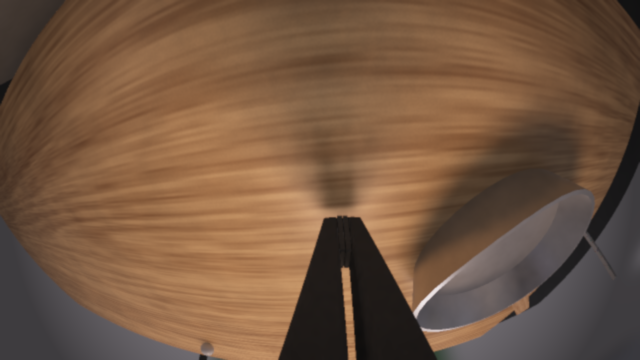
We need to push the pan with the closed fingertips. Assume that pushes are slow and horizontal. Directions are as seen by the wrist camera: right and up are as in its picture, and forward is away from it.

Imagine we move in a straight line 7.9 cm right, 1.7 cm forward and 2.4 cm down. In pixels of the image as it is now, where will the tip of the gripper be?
[457, 250]

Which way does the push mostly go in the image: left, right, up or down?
right

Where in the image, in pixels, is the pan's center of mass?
[502, 259]

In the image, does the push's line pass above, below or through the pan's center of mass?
Through it

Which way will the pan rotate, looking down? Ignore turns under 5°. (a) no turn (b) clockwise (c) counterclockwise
a
